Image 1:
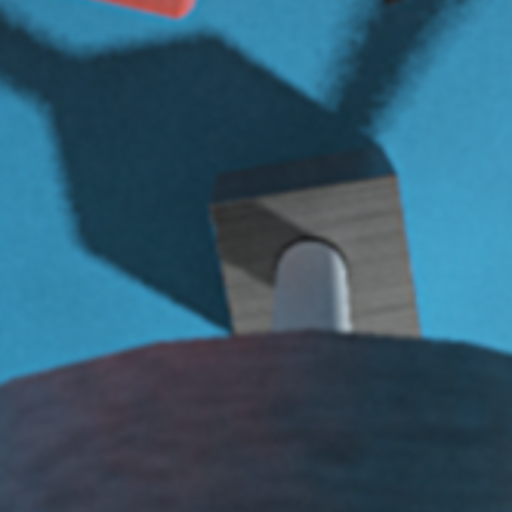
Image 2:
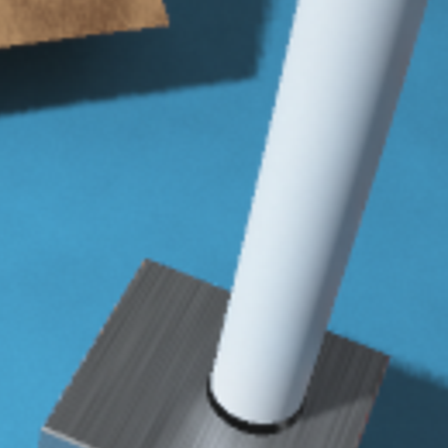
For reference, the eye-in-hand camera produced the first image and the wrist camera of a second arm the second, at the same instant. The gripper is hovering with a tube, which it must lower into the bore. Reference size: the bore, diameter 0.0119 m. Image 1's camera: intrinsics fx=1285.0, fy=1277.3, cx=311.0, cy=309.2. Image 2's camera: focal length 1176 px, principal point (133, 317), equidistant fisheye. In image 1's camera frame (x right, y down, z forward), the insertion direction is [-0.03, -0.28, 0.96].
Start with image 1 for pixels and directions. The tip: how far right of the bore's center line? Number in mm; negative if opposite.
0
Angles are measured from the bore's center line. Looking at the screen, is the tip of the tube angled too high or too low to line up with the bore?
Too high
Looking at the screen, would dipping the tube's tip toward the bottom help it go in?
Yes
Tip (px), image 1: (310, 274)
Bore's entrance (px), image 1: (310, 271)
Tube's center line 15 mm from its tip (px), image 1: (310, 302)
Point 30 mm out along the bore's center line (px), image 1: (317, 324)
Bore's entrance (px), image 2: (255, 394)
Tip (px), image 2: (257, 386)
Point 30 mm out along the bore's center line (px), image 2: (315, 212)
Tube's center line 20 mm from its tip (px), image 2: (292, 264)
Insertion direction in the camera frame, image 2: [-0.12, 0.65, 0.75]
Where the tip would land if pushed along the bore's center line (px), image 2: (255, 393)
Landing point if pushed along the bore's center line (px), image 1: (310, 272)
